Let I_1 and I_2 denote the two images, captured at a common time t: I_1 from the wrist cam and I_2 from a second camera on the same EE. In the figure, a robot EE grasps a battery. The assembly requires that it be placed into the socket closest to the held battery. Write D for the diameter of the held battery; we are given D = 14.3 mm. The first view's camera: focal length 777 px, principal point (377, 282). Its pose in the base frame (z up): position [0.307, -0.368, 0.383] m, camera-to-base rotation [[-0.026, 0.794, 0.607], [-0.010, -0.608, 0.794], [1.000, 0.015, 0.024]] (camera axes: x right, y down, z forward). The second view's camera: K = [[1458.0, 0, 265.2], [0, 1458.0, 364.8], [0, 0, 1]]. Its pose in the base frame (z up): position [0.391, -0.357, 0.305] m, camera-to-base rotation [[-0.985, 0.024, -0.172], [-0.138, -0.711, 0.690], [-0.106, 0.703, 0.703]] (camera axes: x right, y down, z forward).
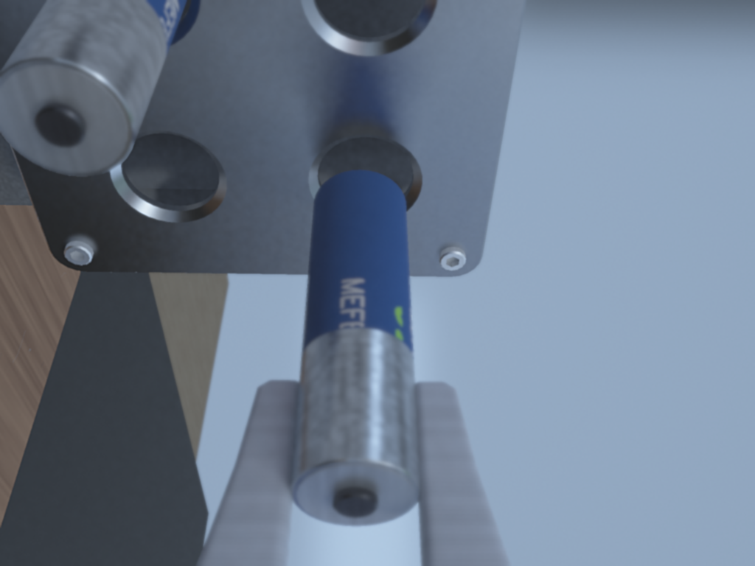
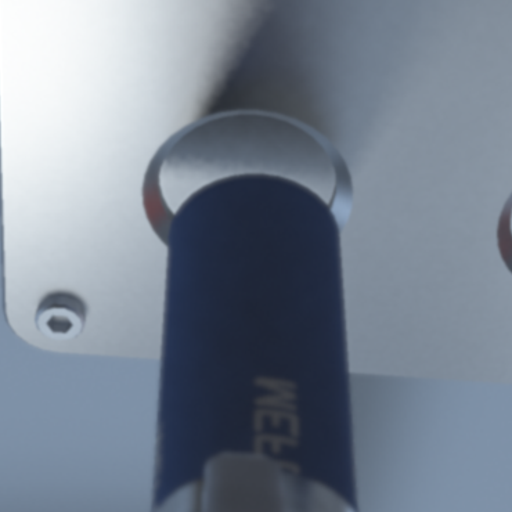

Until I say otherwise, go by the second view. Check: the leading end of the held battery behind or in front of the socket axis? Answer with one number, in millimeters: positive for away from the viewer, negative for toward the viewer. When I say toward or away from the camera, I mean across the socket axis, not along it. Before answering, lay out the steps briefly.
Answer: The second view: leading end at (254, 238), socket at (247, 197)
The first view: leading end at (359, 205), socket at (365, 182)
Let g be the gap along the axis, d the offset away from the second view's camera, and s the offset to the right in the second view
s ≈ 0.6 mm
In the second view it looks 3.4 mm out along the axis: 0.62 g + 0.78 d = 3.4
In the first view it looks -0.8 mm across the axis (right is positive): 1.0 d - 0.09 s = -0.8
Solving: g = 6.4 mm, d = -0.7 mm
Answer: -0.7
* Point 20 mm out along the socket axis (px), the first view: (365, 268)
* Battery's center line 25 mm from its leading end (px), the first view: (358, 326)
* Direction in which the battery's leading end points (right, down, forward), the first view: [-0.01, -0.71, 0.71]
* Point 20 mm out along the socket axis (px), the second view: (247, 359)
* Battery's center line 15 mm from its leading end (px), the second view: (254, 366)
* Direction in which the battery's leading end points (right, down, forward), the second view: [-0.01, -0.71, 0.71]
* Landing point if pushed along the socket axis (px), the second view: (254, 190)
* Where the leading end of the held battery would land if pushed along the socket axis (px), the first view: (360, 179)
